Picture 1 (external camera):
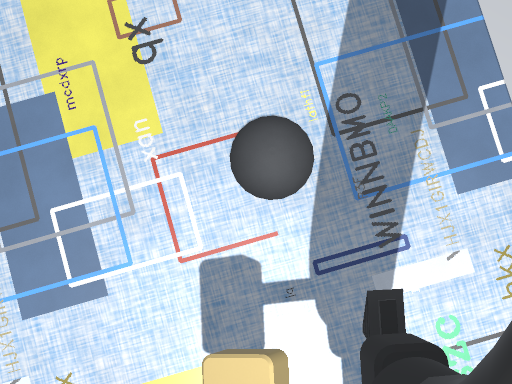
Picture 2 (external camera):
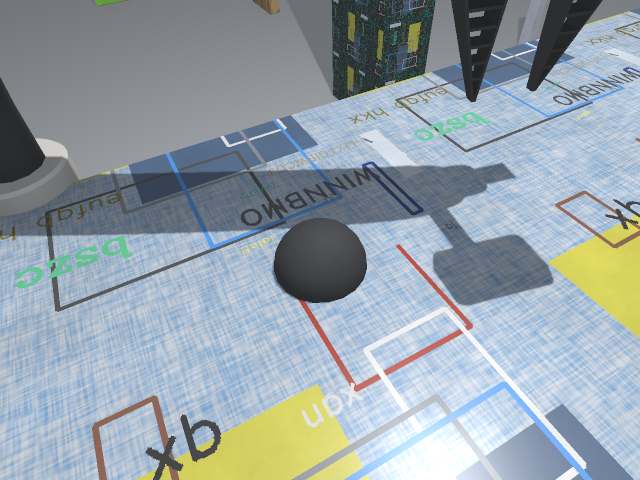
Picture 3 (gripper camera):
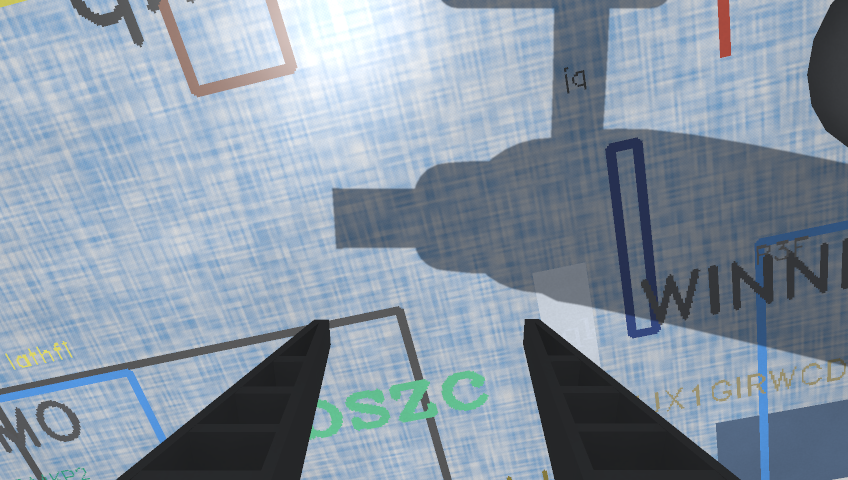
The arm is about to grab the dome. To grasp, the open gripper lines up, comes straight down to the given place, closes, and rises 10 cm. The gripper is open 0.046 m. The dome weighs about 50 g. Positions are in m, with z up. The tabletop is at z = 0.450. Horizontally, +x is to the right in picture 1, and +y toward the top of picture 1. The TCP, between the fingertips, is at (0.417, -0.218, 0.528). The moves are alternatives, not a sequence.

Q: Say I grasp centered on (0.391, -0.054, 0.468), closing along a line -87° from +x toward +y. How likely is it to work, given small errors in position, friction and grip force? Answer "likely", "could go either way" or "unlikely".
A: unlikely

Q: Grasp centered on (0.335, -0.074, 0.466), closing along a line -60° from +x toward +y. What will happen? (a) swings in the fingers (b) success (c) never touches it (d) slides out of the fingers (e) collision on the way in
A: e

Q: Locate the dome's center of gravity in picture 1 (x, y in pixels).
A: (272, 155)
